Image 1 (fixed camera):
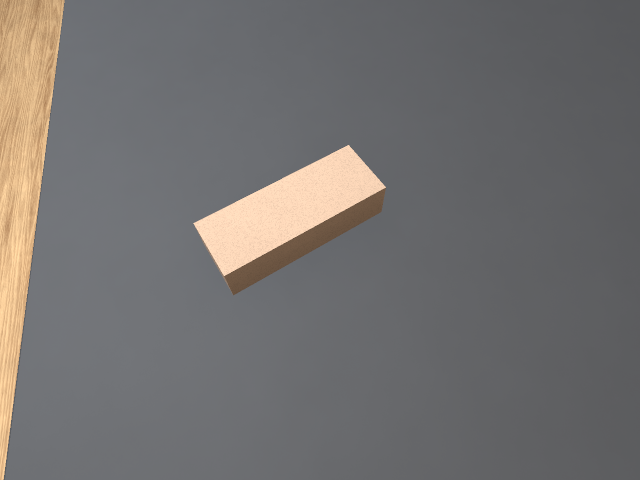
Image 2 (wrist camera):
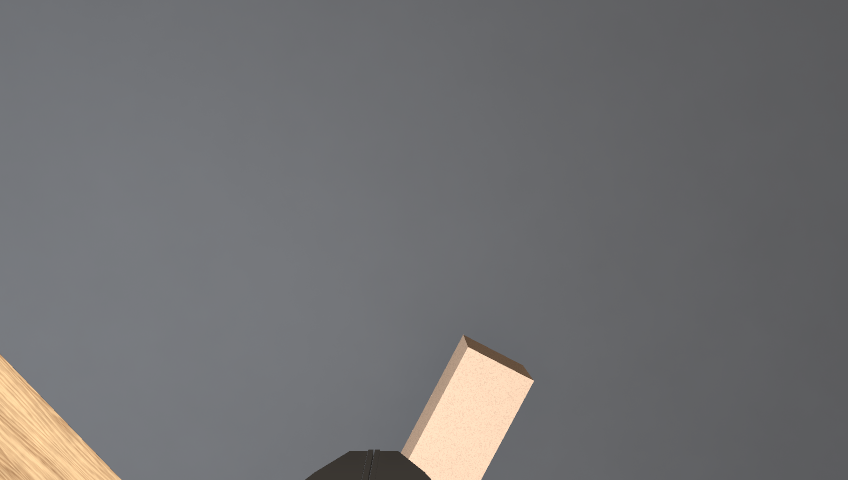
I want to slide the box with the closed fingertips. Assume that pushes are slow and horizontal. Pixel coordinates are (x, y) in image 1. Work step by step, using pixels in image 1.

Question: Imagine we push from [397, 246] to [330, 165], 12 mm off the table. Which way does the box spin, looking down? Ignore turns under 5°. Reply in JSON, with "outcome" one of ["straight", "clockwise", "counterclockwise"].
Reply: Center of mass: [293, 217]
Looking along the push, its line passes 48 mm right of the center of mass.
Pushing on the right turns it counterclockwise.
Answer: {"outcome": "counterclockwise"}
